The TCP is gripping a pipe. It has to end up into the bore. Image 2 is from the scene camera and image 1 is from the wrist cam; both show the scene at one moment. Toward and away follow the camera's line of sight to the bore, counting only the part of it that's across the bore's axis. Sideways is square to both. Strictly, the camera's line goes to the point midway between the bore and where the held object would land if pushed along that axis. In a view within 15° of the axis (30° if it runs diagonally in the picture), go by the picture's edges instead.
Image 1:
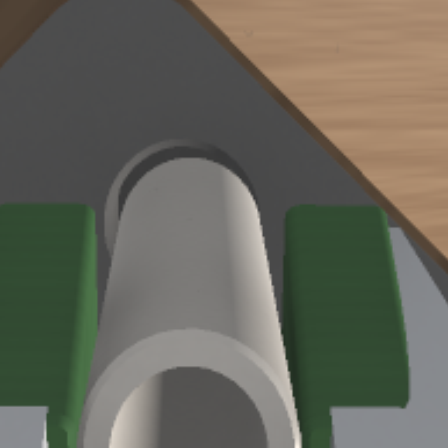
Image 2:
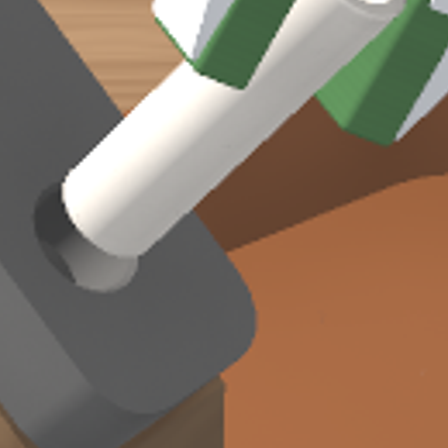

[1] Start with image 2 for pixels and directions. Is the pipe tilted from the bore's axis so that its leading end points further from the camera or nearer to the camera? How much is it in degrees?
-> 4° nearer
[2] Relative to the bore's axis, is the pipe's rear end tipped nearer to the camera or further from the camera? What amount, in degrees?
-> 4° further
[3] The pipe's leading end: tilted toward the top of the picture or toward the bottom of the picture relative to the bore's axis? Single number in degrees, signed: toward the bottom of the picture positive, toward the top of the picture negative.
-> 3
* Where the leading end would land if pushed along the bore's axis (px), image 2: (81, 234)
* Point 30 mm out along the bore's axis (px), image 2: (209, 133)
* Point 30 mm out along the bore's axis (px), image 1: (181, 271)
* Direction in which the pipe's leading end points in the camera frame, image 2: [-0.45, 0.45, 0.78]
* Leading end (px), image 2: (109, 210)
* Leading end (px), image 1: (190, 231)
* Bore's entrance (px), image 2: (86, 236)
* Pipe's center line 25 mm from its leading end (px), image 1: (189, 302)
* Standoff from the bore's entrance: 7.1 mm
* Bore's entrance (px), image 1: (182, 221)
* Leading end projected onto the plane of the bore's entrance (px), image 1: (189, 221)
